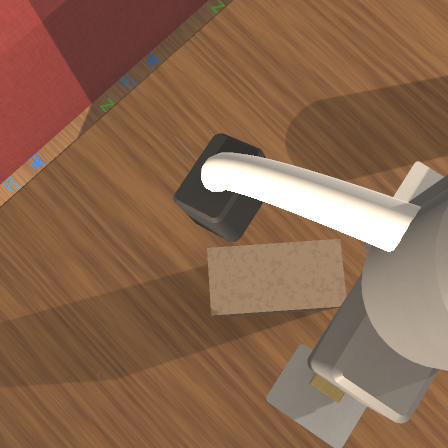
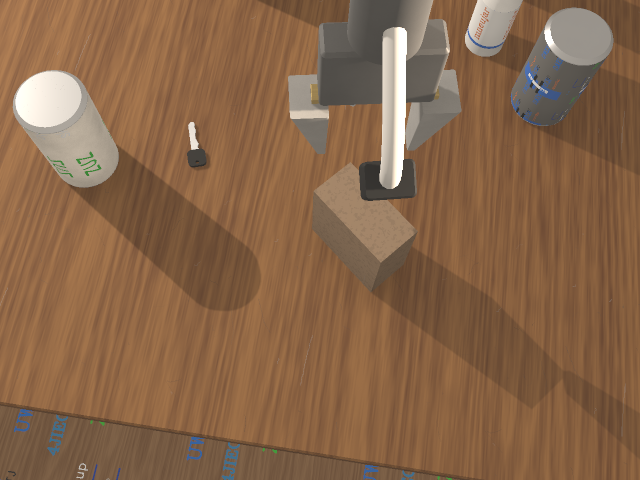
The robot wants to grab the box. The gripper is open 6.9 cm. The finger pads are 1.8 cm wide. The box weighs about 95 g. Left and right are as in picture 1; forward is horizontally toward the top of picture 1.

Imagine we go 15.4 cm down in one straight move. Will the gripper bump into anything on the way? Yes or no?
Yes
